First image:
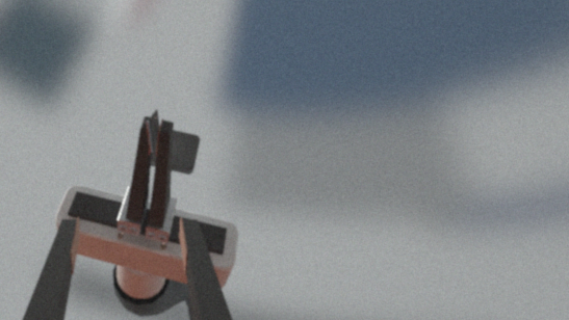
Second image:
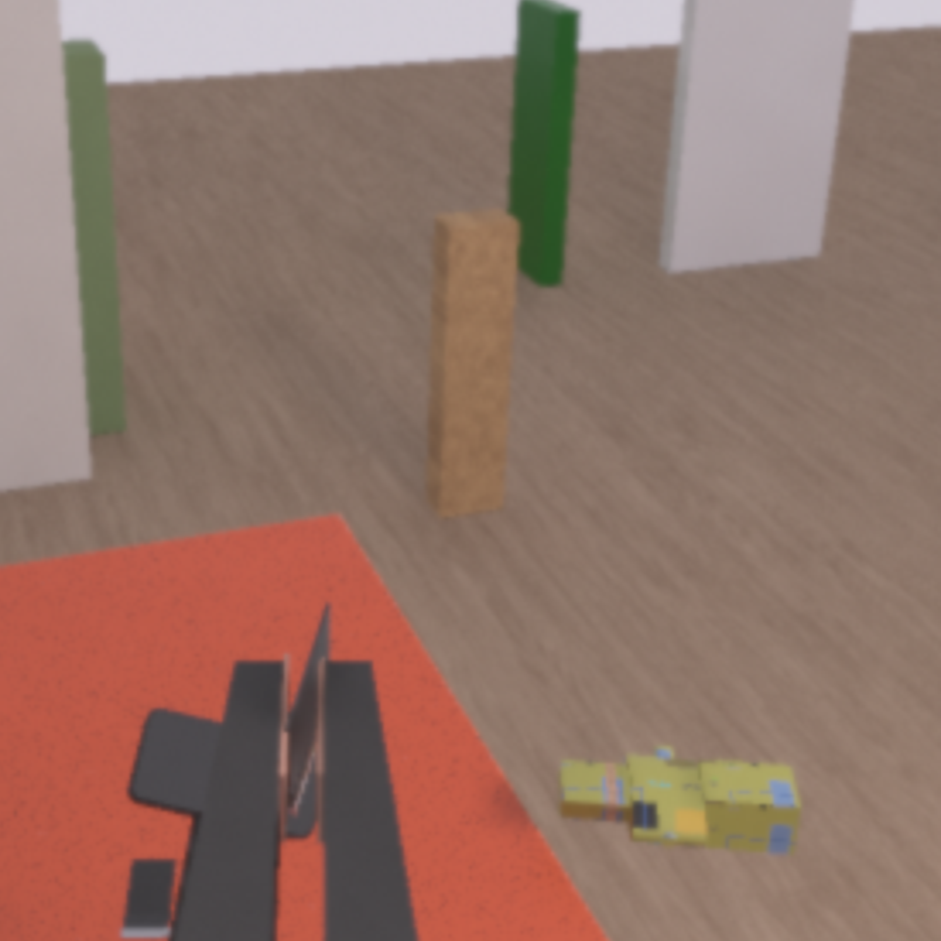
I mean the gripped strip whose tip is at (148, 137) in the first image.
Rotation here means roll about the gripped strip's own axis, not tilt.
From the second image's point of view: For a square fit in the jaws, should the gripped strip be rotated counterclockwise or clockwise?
Counterclockwise
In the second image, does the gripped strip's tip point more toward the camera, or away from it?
Away
